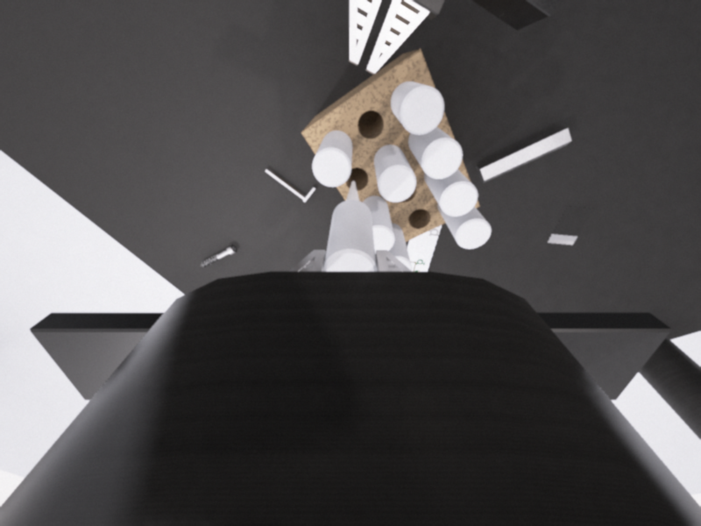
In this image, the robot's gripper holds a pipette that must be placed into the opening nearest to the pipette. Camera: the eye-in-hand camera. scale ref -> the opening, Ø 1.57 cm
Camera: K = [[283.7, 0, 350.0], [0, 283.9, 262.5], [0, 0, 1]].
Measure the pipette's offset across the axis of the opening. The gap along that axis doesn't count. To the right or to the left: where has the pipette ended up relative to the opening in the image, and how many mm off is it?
To the left, 2.1 mm
